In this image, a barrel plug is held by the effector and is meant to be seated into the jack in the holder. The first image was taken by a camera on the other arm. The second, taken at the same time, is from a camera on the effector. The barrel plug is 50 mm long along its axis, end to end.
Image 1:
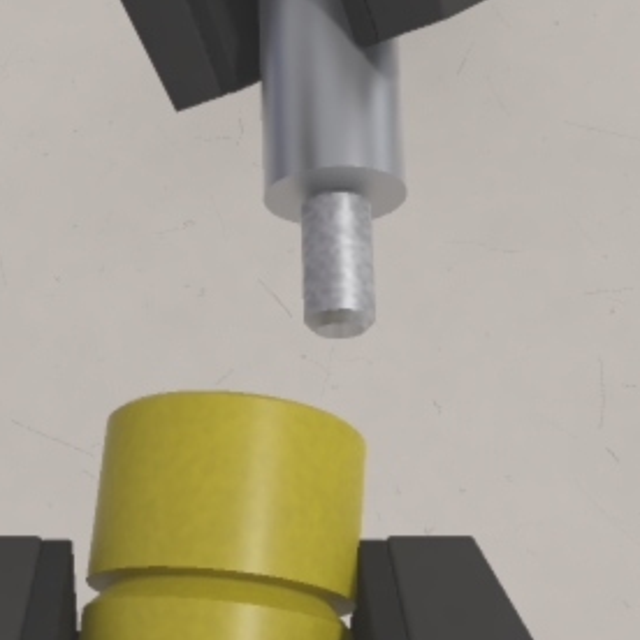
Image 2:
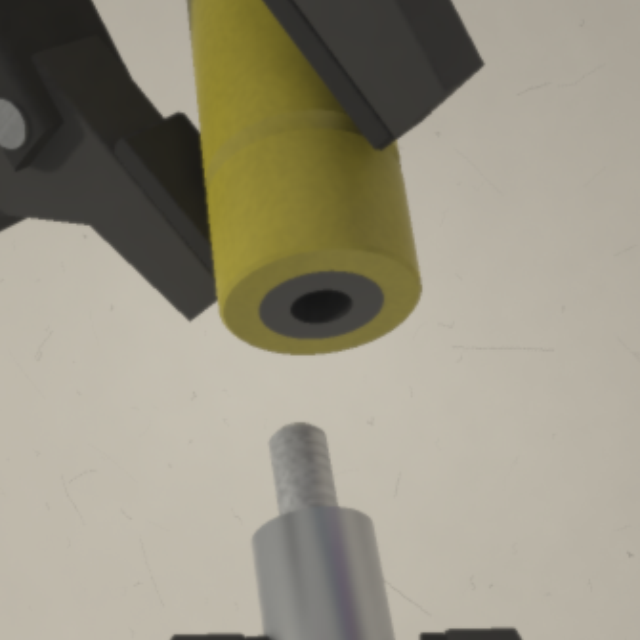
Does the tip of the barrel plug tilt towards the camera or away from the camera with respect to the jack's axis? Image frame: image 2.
Away
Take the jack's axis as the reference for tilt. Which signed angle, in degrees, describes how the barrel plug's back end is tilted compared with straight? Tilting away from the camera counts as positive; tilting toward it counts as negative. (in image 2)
-7°
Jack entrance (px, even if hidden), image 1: [236, 433]
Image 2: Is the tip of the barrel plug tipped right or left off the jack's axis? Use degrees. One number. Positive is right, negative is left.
-2
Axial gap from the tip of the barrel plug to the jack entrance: 9.5 mm
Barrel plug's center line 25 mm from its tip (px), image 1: [328, 38]
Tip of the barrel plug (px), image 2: [296, 433]
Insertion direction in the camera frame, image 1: [-0.10, 0.94, -0.32]
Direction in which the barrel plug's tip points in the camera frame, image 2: [-0.16, -0.90, 0.42]
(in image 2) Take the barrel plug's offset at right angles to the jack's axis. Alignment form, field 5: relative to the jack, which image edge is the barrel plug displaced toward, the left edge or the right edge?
Left edge
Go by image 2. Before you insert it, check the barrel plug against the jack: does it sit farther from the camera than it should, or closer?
Farther
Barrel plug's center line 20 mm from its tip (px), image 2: [327, 627]
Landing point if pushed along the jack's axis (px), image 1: [331, 449]
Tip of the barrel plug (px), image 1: [340, 331]
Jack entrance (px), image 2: [321, 306]
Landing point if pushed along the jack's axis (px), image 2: [285, 345]
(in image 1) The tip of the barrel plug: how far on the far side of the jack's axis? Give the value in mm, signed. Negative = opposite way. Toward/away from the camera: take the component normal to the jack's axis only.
2.0
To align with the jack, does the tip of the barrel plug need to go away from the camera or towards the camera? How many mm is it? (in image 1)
Towards, 2.0 mm
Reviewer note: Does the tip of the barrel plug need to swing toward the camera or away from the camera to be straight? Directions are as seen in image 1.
The tip needs to swing 4° toward the camera.
